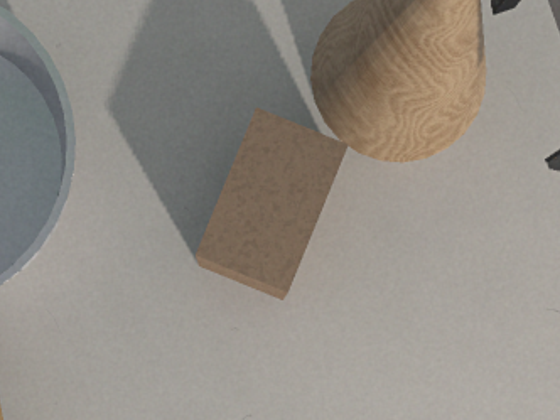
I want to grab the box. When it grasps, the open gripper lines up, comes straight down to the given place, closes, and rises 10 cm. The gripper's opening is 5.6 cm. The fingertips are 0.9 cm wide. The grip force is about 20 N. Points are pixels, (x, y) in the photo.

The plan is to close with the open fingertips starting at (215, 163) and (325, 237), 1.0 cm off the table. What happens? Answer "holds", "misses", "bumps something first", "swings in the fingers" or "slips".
holds
